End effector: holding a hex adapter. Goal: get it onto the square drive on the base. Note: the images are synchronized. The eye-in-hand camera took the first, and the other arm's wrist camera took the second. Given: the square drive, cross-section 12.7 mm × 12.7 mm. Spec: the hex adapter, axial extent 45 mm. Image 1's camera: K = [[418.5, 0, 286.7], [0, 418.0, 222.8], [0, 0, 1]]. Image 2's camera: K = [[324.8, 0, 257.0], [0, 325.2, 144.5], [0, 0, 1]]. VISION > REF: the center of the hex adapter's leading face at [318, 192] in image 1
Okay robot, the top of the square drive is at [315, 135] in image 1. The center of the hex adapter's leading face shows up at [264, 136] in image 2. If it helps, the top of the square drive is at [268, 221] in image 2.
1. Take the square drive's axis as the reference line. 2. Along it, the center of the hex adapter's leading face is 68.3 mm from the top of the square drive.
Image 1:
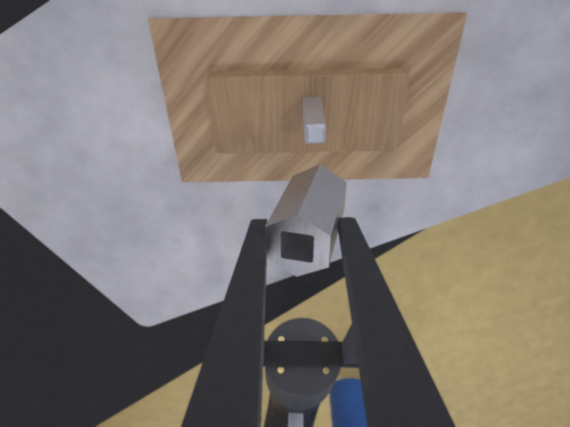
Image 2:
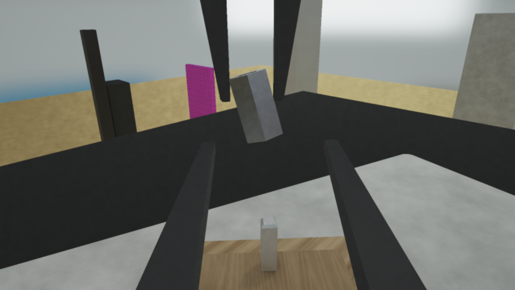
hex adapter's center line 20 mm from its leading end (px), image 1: [310, 213]
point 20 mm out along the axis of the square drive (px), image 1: [317, 151]
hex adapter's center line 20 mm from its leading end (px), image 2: [257, 109]
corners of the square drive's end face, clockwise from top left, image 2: [261, 217], [274, 217], [276, 224], [262, 225]
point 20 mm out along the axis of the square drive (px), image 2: [269, 198]
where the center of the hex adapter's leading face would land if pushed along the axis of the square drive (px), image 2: [264, 217]
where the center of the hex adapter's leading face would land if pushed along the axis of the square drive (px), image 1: [311, 126]
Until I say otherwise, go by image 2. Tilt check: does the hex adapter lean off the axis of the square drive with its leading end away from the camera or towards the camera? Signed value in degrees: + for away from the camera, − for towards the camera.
-5
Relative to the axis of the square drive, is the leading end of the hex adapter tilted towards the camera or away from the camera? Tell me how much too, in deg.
5° towards
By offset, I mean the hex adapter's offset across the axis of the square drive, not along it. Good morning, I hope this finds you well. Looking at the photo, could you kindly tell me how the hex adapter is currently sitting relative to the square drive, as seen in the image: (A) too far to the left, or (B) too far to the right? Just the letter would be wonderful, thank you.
A
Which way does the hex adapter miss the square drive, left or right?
left
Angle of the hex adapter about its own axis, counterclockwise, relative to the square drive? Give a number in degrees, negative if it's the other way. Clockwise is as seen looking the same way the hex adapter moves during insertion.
0
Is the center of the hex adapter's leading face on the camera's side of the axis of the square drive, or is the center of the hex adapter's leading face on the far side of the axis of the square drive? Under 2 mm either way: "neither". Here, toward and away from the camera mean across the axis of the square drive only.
far side
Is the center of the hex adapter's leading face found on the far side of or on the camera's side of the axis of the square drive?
far side
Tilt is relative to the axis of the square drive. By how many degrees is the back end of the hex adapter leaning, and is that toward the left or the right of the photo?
15°, toward the left.
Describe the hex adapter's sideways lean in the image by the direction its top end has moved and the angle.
Left, 15°
